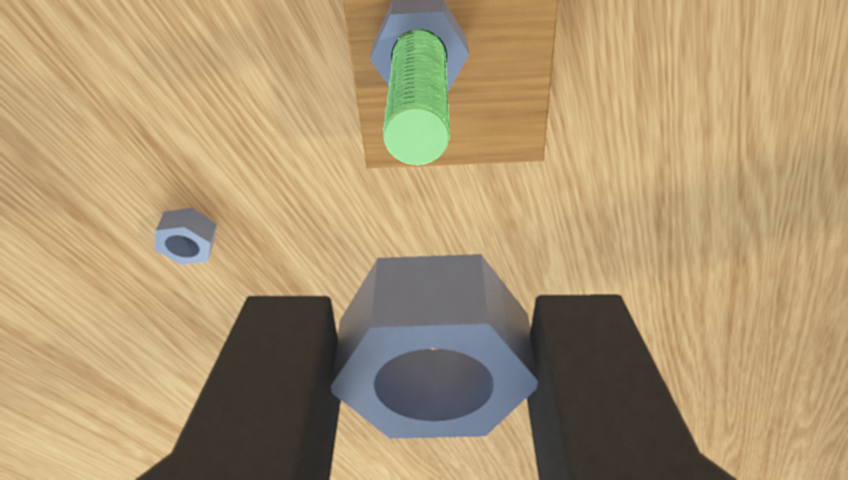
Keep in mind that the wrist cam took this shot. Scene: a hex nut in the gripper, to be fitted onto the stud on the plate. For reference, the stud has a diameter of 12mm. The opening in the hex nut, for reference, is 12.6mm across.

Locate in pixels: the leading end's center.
x=433, y=315
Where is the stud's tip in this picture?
x=416, y=137
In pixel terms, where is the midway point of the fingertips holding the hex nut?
x=433, y=339
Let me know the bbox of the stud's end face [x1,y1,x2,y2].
[383, 107, 449, 165]
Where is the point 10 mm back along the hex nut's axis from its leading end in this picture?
x=433, y=385
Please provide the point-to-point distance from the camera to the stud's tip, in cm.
10.2 cm
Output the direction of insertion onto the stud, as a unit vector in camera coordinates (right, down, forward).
[0.01, -0.64, 0.77]
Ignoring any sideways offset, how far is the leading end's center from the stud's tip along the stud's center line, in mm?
42.0 mm
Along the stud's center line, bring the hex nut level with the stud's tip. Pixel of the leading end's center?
x=432, y=136
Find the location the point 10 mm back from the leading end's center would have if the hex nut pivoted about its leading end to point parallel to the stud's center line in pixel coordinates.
x=433, y=385
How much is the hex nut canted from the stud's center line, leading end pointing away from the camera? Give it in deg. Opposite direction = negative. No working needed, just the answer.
0
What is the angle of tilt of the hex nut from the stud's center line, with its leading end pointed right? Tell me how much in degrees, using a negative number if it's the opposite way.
0
